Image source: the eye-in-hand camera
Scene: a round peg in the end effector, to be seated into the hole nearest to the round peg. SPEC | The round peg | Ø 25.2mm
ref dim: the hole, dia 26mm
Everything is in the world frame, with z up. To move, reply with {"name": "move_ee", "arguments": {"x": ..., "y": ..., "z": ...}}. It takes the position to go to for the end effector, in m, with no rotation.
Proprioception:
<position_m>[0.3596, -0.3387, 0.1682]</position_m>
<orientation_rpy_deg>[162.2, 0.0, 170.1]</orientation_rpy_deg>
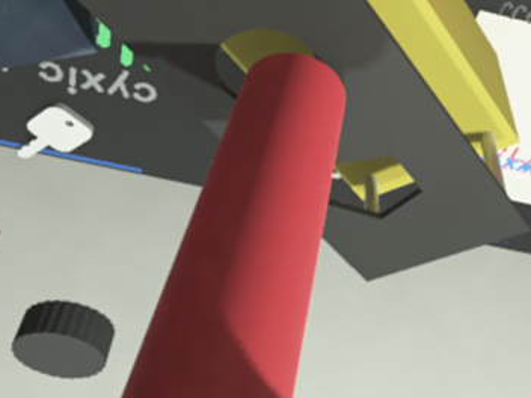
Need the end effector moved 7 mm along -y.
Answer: {"name": "move_ee", "arguments": {"x": 0.3596, "y": -0.3457, "z": 0.1682}}
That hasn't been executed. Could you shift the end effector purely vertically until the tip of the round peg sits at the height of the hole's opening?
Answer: {"name": "move_ee", "arguments": {"x": 0.3596, "y": -0.3387, "z": 0.1645}}
